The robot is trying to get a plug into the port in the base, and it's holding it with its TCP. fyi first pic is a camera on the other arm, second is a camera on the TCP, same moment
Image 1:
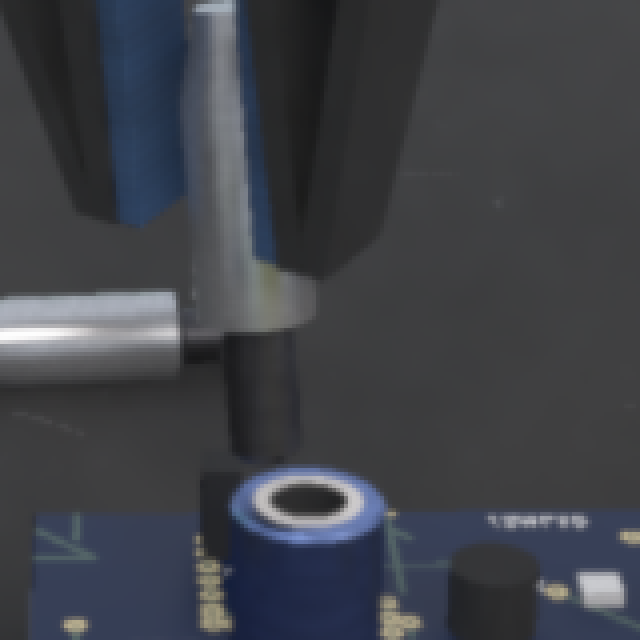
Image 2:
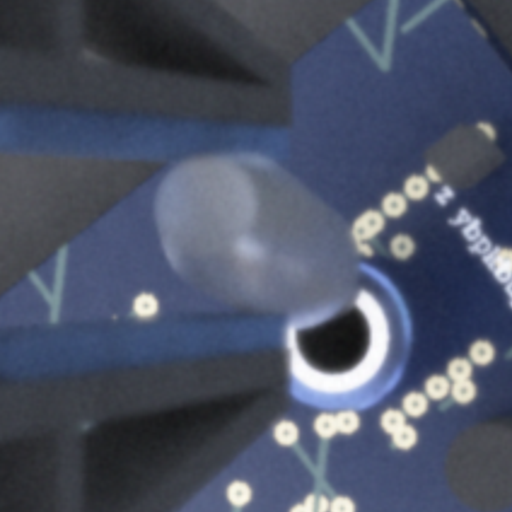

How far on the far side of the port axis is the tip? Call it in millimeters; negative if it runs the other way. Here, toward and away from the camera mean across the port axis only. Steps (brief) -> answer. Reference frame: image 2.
Image 2: tip at (327, 284), port at (333, 336)
Image 1: tip at (267, 457), port at (308, 500)
Let g be the gap along the axis, d the offset away from image 2's camera, and s the offset downward in image 2
s ≈ -3.8 mm
In image 2 it looks -0.3 mm out along the axis: 0.28 g + 0.96 d + 0.04 s = -0.3
In image 1 it looks 3.2 mm out along the axis: 0.89 g - 0.42 d - 0.19 s = 3.2
Solving: g = 2.4 mm, d = -0.8 mm
Answer: -0.8

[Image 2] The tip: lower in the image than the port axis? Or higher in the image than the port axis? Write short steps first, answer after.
Tip at (327, 284), port at (333, 336)
Gap along the axis ≈ 2.4 mm
Pushed straight in, it lands at (336, 283)
Its miss has a component of 51.7 px up in the image
Scale that way ≈ 13.42 px/mm
Offset = 51.7 / 13.42 = 3.9 mm
Answer: Higher

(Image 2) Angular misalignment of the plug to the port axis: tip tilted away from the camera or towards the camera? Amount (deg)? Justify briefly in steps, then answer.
Tip at (327, 284)
30 mm back along its center line: (224, 218)
If it were straight, that would be at (183, 300)
The difference has a component of 50.3 px towards the camera
At about 16.3 px/mm, that's 50.3 / 16.3 = 3.1 mm
Its rear end leans asin(3.1 / 30) = 6° that way, so its tip points away from the camera
Answer: Away, 6°

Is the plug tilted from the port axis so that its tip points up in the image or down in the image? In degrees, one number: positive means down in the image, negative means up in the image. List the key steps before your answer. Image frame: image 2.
Tip at (327, 284)
30 mm back along its center line: (224, 218)
If it were straight, that would be at (183, 300)
The difference has a component of 74.3 px up in the image
At about 16.81 px/mm, that's 74.3 / 16.81 = 4.4 mm
Its rear end leans asin(4.4 / 30) = 8° that way, so its tip points down in the image
Answer: +8
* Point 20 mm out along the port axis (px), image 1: (314, 254)
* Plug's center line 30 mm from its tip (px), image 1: (237, 65)
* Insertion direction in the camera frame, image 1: [0.00, 0.93, 0.37]
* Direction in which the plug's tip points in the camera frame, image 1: [0.08, 0.97, 0.22]
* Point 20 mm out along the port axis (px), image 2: (246, 353)
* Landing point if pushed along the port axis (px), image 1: (266, 485)

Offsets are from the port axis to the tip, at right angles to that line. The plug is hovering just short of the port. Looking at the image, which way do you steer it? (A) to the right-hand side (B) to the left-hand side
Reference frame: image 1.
A
